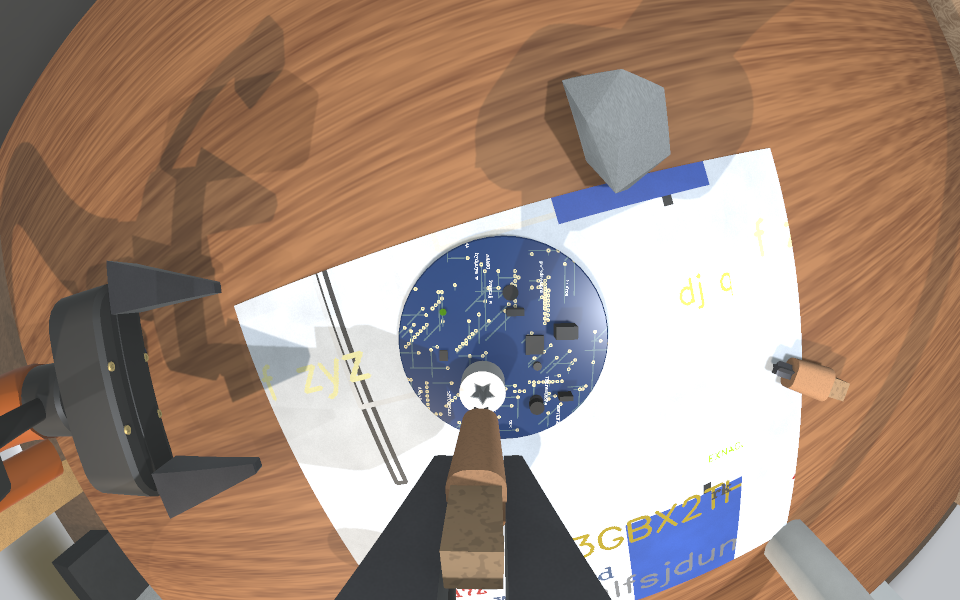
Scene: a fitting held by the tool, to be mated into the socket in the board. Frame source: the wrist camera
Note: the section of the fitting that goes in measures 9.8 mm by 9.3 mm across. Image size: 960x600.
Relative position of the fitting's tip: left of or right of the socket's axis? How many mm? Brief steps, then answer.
Tip at (481, 414), socket at (482, 393)
Gap along the axis ≈ 23.2 mm
Pushed straight in, it lands at (482, 393)
Its miss has a component of 0.0 px right
Scale that way ≈ 2.1 px/mm
Offset = 0.0 / 2.1 = 0.0 mm
So: 0.0 mm
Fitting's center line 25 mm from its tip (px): (479, 443)
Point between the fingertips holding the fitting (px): (478, 461)
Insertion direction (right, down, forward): [0.03, -0.15, 0.99]
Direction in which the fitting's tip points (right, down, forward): [0.03, -0.15, 0.99]
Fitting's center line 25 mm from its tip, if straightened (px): (479, 443)
